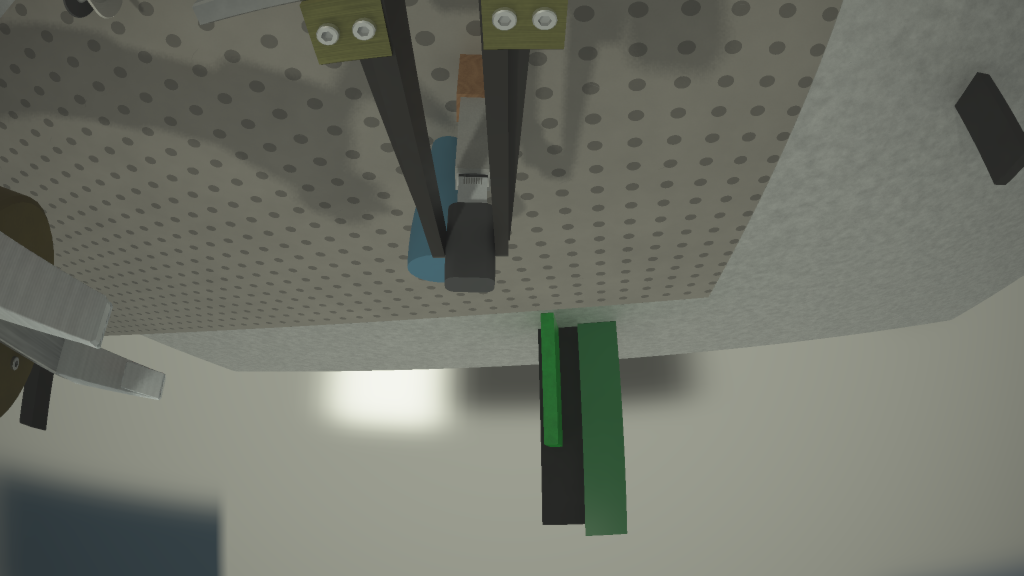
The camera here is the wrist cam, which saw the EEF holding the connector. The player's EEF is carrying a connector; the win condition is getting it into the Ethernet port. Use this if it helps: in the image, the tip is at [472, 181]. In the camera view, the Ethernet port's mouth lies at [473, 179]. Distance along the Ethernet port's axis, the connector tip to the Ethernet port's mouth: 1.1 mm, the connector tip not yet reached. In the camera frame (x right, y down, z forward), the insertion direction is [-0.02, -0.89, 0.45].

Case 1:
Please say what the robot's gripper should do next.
It's lined up and straight, so guide it straight in.
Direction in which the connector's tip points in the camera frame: [-0.02, -0.89, 0.45]
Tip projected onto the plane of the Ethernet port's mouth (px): [473, 179]
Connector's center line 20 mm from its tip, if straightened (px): [471, 221]
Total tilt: 0°
